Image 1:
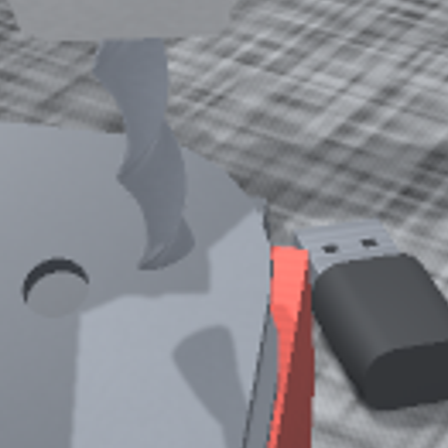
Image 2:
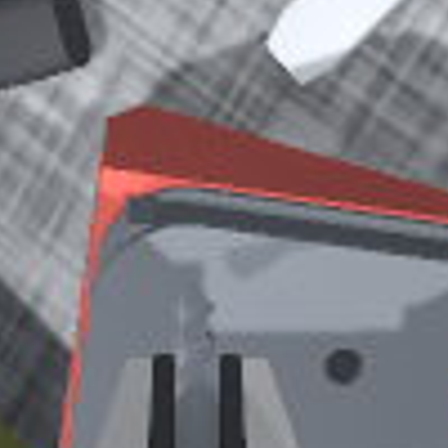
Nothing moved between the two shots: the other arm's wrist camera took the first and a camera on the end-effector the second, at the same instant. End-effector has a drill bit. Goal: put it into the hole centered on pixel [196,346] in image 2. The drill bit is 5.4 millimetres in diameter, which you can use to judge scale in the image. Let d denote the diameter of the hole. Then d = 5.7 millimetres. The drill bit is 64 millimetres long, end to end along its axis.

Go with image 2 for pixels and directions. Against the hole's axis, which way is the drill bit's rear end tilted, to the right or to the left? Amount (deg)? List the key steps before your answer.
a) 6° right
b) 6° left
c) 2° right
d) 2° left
Leading end at (197, 295)
30 mm back along its center line: (197, 385)
If it were straight, that would be at (204, 384)
The difference has a component of 7.0 px to the left
At about 8.06 px/mm, that's 7.0 / 8.06 = 0.9 mm
Its rear end leans asin(0.9 / 30) = 2° that way, so its leading end points to the right
=> d
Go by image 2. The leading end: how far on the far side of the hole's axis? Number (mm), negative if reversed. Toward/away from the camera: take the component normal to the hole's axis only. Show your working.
Image 2: leading end at (197, 295), hole at (196, 346)
Image 1: leading end at (166, 253), hole at (55, 287)
Let g be the gap along the axis, d the offset away from image 2's camera, and s the offset to the right in image 2
s ≈ 0.6 mm
In image 2 it looks -7.0 mm out along the axis: 0.39 g + 0.92 d = -7.0
In image 1 it looks 9.5 mm across the axis (right is positive): -0.97 d - 0.26 s = 9.5
Solving: g = 5.5 mm, d = -10.0 mm
=> -10.0
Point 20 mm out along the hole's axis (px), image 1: (15, 162)
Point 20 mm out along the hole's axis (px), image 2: (200, 404)
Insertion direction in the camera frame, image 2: [-0.03, -0.42, 0.91]
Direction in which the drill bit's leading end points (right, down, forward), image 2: [0.00, -0.43, 0.90]
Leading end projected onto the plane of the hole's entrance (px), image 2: (196, 281)
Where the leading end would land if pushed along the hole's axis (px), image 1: (172, 284)
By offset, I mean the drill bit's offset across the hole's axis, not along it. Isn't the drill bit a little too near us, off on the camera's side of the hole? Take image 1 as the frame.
Yes
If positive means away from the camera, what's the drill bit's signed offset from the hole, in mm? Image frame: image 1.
-2.5 mm
